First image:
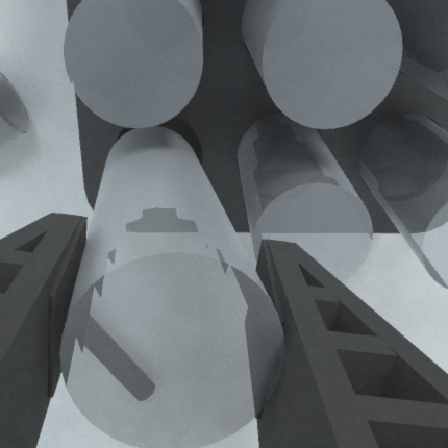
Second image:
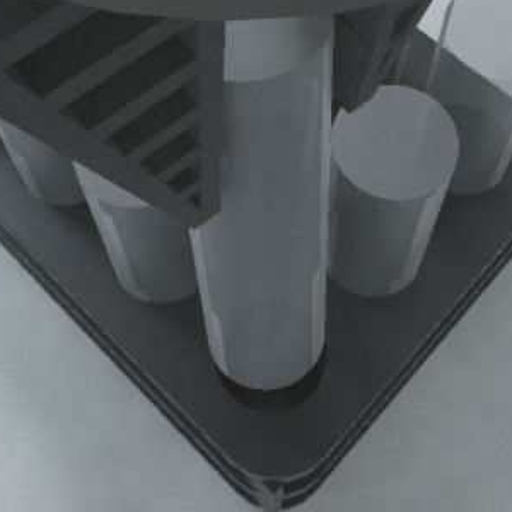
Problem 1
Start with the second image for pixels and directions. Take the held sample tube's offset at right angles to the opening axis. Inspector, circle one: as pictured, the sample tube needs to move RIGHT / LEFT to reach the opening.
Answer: Right
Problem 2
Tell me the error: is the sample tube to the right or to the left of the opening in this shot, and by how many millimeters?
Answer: To the left, 0.9 millimeters
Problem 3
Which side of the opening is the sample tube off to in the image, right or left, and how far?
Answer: Left, 0.9 mm
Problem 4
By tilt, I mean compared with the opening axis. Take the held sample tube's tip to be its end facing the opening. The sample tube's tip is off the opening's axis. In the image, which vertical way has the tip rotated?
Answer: Down
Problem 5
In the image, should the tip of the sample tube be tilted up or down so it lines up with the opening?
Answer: up
